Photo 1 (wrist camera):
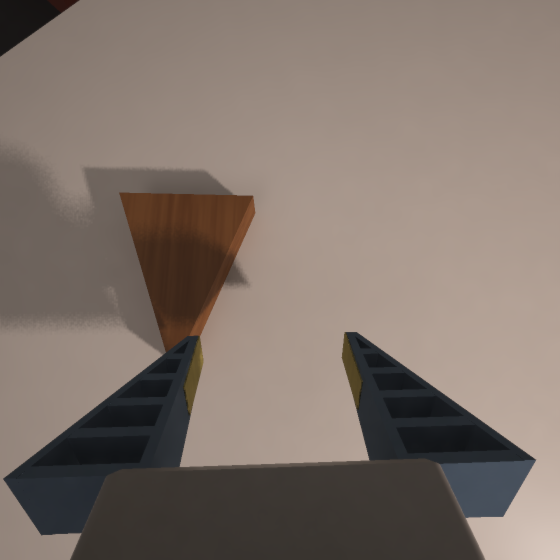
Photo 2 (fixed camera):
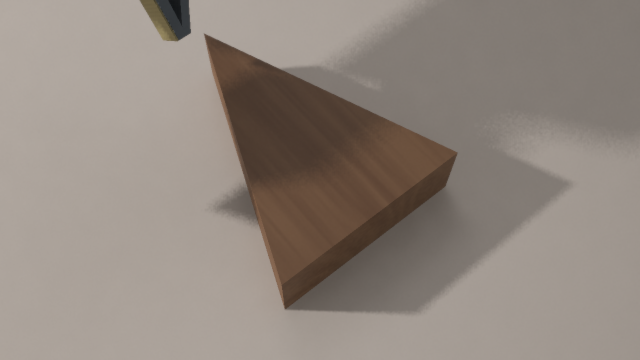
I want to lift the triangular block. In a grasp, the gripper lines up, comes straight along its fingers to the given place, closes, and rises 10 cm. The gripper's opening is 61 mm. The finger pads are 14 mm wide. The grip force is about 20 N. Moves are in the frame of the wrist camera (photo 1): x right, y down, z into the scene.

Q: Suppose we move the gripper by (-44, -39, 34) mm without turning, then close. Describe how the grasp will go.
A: It's held firmly, and lifts cleanly.

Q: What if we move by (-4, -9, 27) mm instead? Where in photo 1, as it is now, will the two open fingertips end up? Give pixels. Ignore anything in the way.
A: (206, 319) and (325, 317)

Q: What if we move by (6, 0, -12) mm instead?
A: (210, 355) and (365, 351)

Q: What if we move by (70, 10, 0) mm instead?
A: (365, 371) and (505, 367)

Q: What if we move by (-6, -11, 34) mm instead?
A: (204, 315) and (318, 312)

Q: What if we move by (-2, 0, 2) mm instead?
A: (198, 347) and (337, 344)
